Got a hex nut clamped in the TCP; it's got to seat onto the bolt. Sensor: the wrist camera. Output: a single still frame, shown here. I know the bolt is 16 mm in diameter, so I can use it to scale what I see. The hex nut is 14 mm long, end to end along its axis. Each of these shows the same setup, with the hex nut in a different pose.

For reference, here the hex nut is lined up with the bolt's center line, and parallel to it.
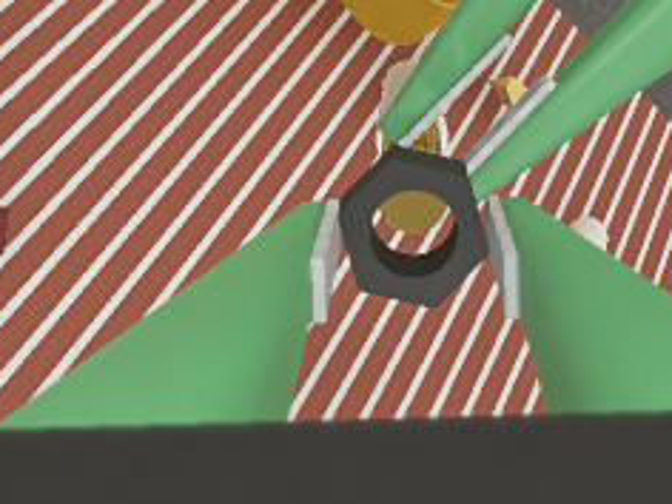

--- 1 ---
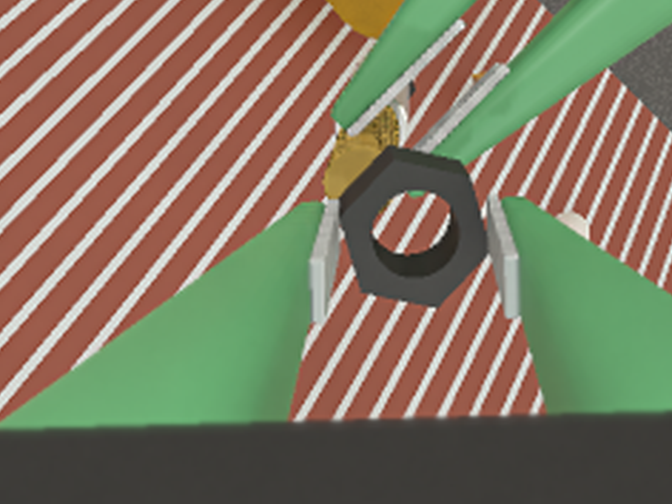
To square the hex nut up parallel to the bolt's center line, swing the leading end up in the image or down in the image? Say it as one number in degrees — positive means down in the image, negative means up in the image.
0.4

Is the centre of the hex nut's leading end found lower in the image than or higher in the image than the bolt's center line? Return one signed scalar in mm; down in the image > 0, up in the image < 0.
4

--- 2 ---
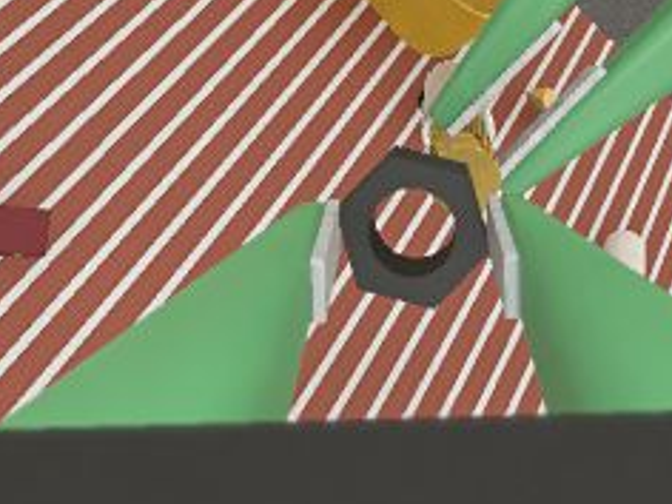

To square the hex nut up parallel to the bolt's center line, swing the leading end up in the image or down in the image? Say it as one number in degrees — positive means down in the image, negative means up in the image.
-1.8

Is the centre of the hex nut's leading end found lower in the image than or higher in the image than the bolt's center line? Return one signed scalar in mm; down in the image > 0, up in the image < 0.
4

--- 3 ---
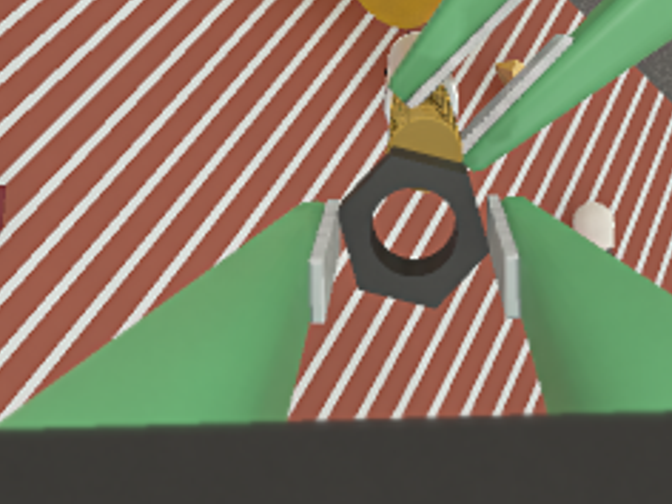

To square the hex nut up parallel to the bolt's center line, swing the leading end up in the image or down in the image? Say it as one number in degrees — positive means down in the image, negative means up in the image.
-4.6

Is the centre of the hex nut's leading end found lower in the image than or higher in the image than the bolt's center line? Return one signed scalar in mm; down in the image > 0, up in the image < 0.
12

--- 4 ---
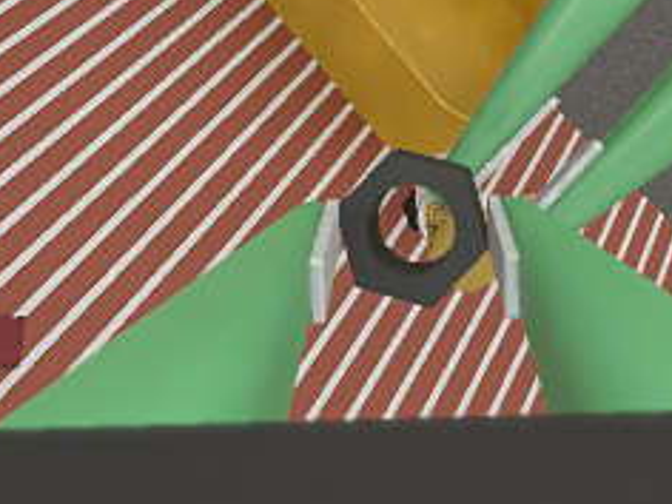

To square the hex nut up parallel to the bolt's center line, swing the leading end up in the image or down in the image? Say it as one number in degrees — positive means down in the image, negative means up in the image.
-0.2

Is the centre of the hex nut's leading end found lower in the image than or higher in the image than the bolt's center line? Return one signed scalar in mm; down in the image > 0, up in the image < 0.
-9

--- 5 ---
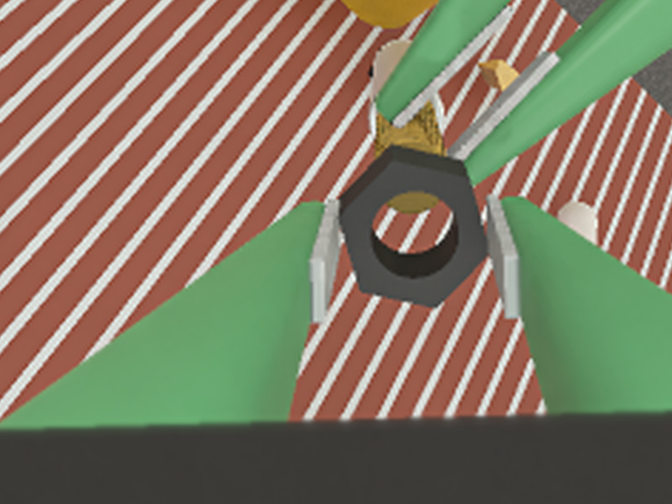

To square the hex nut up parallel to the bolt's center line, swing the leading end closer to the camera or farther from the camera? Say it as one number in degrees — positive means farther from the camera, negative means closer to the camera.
1.0

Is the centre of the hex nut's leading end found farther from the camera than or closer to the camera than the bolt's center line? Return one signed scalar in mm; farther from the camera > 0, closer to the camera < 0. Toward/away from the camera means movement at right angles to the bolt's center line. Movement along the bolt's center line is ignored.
7

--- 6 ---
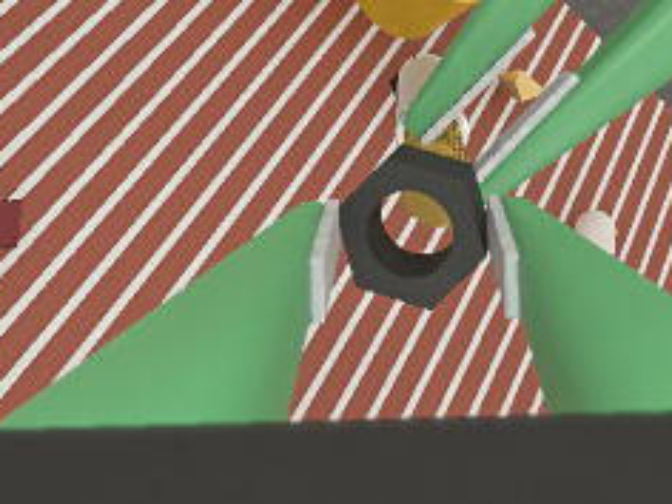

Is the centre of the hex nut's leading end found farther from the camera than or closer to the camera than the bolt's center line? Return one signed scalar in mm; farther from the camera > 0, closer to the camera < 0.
1

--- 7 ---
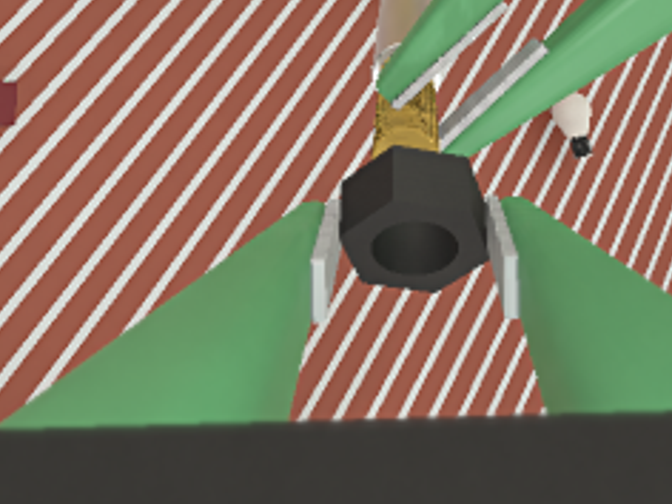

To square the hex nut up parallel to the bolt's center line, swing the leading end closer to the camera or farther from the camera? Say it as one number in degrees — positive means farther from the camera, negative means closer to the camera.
25.2

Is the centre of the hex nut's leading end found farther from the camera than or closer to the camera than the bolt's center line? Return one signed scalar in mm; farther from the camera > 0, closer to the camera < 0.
-5
